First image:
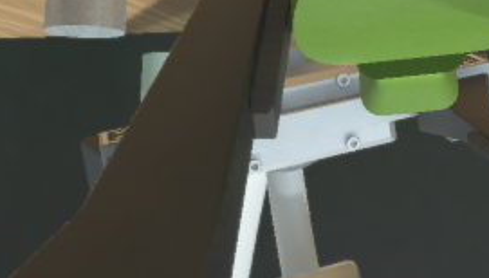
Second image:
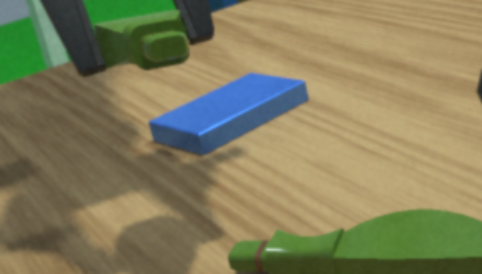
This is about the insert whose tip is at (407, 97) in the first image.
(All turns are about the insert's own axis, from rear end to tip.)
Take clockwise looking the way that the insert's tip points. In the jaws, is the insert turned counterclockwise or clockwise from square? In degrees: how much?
6° counterclockwise
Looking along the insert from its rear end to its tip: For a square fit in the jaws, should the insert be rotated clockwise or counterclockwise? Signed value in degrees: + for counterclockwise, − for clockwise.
-6
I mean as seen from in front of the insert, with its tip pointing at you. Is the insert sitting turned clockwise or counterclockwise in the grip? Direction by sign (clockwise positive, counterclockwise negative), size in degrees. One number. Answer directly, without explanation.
6
